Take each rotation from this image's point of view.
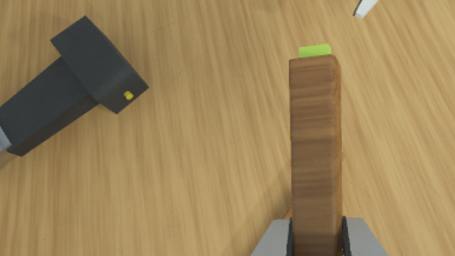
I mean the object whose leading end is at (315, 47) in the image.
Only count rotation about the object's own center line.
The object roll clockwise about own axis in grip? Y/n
no
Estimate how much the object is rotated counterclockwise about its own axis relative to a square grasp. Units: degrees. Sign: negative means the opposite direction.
+14.5
